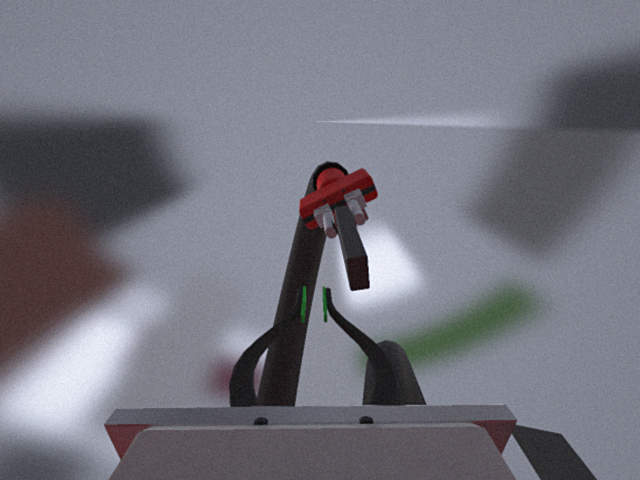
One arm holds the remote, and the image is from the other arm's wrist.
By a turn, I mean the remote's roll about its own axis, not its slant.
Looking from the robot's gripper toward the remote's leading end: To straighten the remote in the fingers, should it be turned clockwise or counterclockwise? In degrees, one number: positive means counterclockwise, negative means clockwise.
-18
